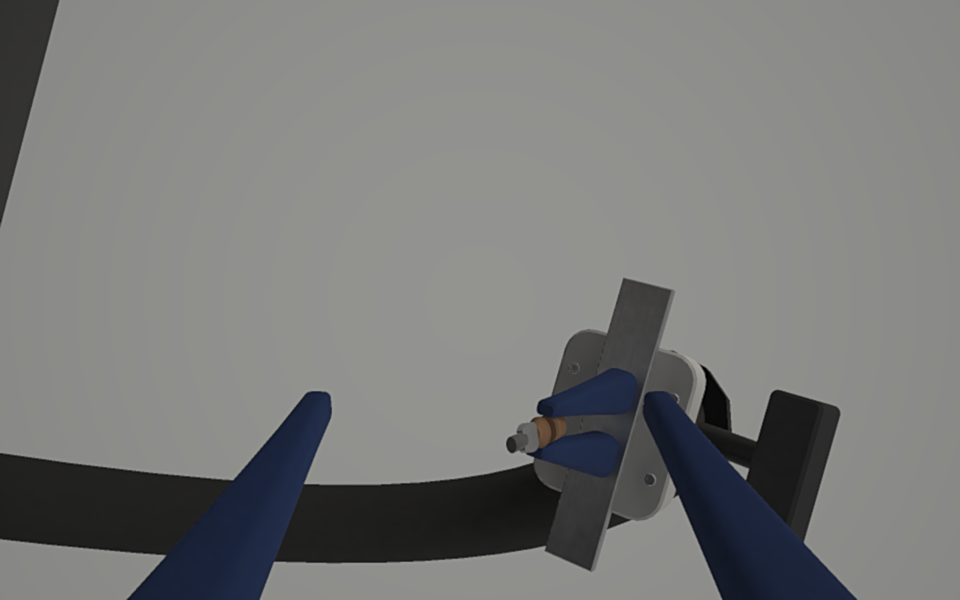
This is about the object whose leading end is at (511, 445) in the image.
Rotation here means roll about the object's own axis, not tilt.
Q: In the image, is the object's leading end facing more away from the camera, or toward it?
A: Toward
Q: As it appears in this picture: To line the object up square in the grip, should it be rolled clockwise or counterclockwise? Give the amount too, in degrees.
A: 25.3° clockwise
